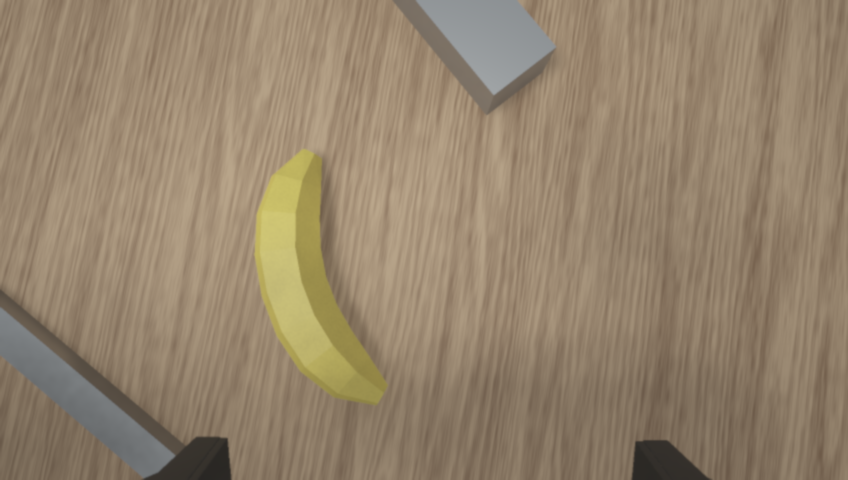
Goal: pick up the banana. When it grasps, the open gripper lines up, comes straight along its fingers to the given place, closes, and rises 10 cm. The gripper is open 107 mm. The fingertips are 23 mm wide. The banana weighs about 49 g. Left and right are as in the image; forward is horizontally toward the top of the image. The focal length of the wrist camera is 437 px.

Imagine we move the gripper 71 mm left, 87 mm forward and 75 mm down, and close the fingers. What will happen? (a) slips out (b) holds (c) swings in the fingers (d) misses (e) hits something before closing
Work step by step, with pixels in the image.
Open fingertips: (159, 203) and (392, 203)
Their height above the table: 8 mm
Way in: clear.
The fingers overlap it by 21 mm from their tips.
Width at the pads: 29 mm
Once gripped, the pads press on it about 5° from head-on.
Weight: about 49 g
Center of mass: (305, 283)
The pads can hold that.
Answer: b

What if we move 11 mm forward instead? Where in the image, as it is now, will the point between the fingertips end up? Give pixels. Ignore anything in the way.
(430, 434)

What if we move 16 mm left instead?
(372, 477)
